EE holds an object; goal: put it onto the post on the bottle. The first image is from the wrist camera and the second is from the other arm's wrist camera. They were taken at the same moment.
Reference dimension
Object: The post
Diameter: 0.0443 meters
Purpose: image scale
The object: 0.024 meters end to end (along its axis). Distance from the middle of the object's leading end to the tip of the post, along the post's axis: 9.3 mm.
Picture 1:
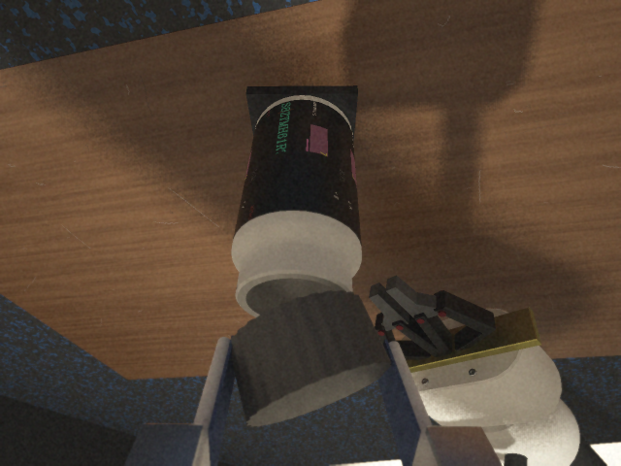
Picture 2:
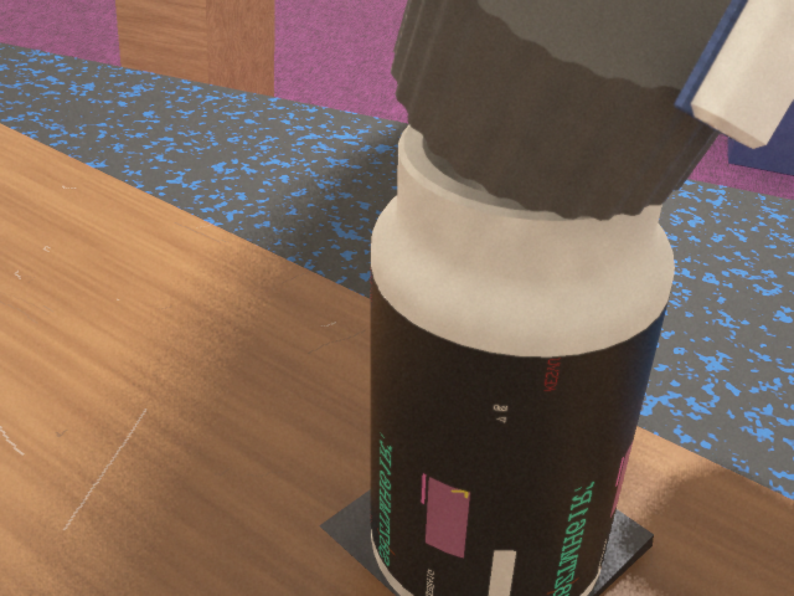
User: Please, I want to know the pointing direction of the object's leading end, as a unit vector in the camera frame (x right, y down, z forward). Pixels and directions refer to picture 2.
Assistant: [-0.23, 0.57, 0.79]
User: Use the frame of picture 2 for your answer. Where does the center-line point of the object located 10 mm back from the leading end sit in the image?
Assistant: [570, 46]
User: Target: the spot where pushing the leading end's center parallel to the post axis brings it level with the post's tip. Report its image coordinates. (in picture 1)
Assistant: [299, 303]
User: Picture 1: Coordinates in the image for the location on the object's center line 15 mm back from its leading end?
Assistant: [312, 367]
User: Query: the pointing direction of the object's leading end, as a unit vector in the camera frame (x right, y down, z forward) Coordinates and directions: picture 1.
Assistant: [-0.34, -0.77, 0.53]
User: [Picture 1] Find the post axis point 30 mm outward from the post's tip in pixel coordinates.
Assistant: [289, 387]
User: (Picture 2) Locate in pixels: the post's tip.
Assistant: [532, 145]
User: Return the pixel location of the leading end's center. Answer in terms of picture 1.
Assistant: [297, 326]
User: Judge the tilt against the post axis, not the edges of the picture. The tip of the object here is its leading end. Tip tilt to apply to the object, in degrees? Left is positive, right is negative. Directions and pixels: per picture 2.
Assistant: -15°
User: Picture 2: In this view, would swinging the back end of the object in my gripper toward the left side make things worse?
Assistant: No
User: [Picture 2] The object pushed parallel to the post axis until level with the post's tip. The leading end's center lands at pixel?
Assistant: [539, 150]
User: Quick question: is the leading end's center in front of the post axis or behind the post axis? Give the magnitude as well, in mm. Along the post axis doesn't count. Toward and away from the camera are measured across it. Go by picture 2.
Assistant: 1.4 mm in front
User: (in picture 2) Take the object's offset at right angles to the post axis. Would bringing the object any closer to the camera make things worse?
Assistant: Yes
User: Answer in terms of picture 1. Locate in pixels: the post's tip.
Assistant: [294, 302]
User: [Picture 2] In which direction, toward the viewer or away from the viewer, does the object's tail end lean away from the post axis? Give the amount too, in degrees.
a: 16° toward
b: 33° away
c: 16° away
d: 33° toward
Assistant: a
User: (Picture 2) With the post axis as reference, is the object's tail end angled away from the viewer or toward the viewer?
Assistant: toward
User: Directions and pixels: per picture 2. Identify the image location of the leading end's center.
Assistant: [546, 96]
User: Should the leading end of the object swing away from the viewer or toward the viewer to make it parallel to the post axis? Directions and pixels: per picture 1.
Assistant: away
